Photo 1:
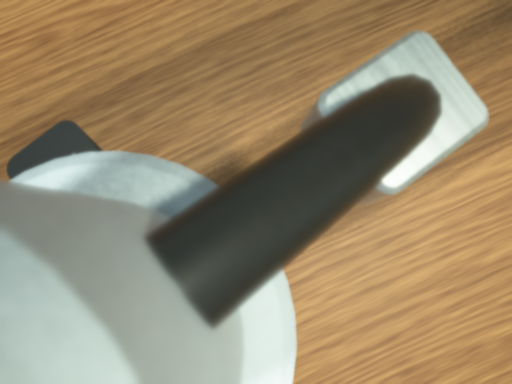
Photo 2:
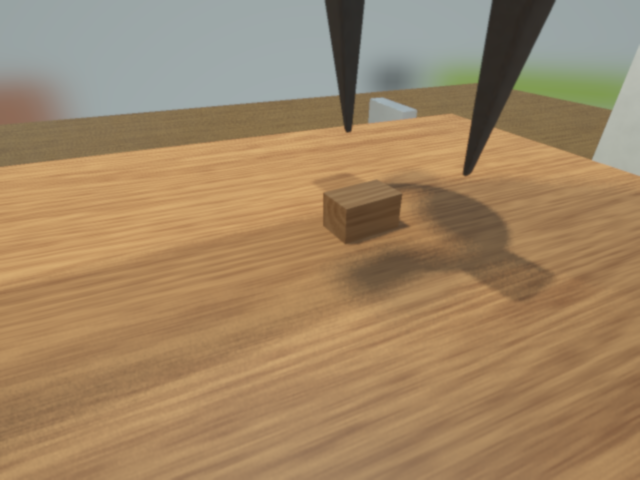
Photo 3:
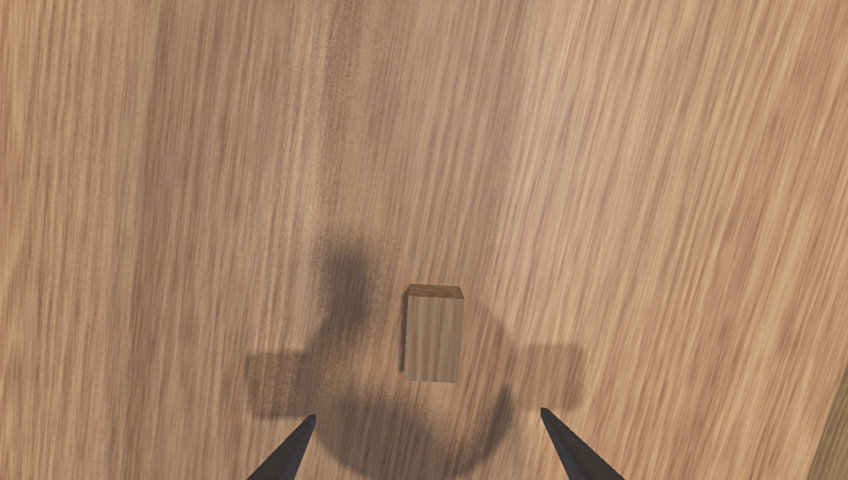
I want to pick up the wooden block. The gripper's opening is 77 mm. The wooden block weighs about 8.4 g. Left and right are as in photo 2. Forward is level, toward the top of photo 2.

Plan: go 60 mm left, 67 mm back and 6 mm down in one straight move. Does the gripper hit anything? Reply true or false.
false
